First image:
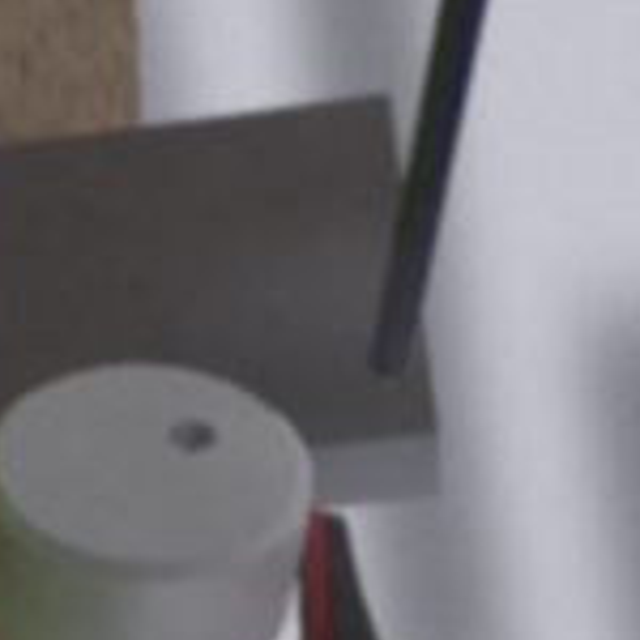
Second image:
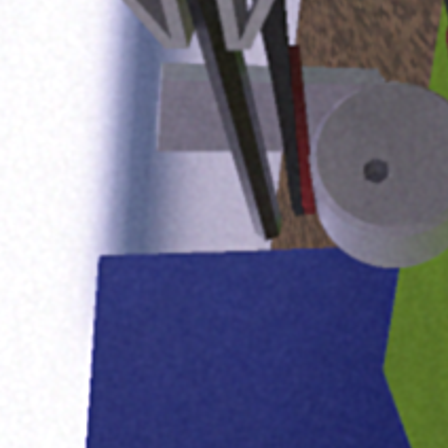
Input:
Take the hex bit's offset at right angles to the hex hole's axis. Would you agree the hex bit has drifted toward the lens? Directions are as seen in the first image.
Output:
No
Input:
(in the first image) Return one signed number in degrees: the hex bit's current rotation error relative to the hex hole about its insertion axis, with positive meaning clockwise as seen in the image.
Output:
15.2
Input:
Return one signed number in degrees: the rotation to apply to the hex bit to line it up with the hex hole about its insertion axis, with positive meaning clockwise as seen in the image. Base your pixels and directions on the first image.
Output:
-15.2
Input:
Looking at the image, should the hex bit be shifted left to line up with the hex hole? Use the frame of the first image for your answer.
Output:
Yes
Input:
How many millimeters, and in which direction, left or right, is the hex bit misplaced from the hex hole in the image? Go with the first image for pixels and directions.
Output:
18.0 mm, right
